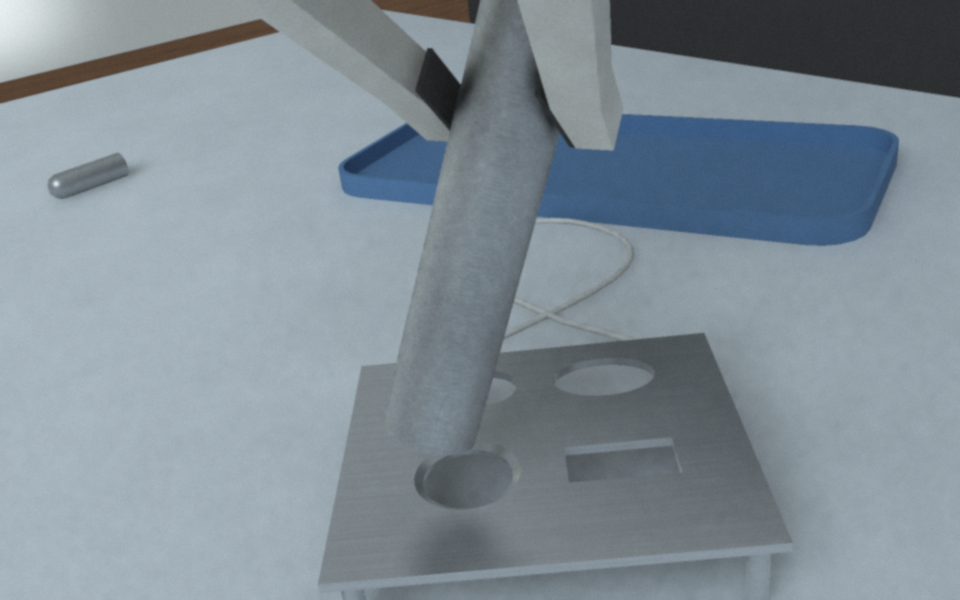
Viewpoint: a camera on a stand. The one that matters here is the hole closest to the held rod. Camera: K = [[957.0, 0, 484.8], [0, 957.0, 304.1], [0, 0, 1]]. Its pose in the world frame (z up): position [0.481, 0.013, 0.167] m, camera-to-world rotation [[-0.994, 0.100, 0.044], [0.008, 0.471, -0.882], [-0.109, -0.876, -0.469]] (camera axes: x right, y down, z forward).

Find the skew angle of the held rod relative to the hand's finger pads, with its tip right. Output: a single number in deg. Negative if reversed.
-14
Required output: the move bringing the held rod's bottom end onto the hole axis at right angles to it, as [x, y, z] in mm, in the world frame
[-6.4, -6.6, 0.0]
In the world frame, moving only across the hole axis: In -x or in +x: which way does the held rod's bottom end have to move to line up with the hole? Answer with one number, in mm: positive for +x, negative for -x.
-6.4
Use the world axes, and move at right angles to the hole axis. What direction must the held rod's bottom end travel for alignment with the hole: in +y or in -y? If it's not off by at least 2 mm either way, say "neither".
-y
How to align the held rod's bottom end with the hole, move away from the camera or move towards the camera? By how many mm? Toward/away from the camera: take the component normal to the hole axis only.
Away, 5.8 mm
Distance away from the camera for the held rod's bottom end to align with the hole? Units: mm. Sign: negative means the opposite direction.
5.8
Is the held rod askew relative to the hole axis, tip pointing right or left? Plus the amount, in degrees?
Left, 21 degrees
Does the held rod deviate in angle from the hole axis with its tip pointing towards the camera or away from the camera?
Towards
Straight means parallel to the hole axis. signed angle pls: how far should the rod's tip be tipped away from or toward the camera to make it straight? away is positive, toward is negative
+5°
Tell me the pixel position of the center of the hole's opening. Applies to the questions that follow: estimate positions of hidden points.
[467, 473]
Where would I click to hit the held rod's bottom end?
[429, 429]
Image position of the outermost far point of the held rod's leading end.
[425, 406]
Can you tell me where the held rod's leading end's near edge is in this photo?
[434, 454]
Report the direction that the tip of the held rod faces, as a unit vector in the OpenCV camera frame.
[-0.24, 0.91, 0.34]
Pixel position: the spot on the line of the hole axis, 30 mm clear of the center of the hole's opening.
[451, 369]
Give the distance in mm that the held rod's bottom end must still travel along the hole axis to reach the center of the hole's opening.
18.7 mm
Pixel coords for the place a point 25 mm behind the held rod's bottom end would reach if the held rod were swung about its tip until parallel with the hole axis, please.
[413, 335]
